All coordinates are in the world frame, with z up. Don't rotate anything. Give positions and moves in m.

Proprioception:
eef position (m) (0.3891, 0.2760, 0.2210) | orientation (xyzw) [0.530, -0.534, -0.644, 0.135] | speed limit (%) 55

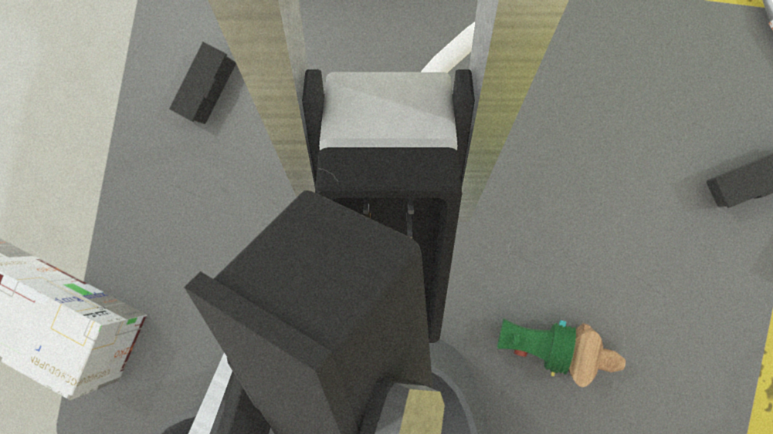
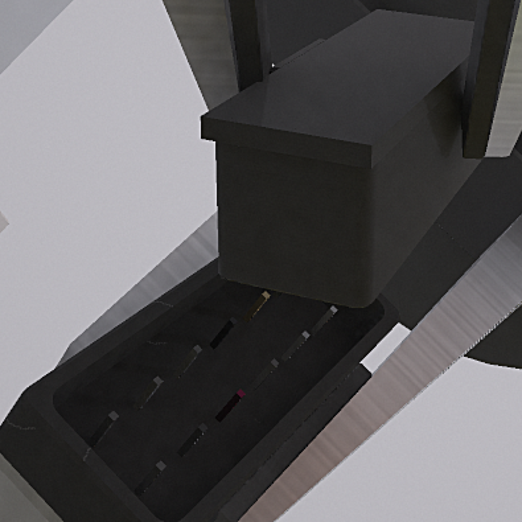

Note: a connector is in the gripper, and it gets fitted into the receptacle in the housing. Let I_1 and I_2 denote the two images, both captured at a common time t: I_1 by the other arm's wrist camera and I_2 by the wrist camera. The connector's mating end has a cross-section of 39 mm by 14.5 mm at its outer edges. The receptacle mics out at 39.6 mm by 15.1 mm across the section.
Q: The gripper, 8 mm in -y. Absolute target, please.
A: (0.3891, 0.2680, 0.2210)
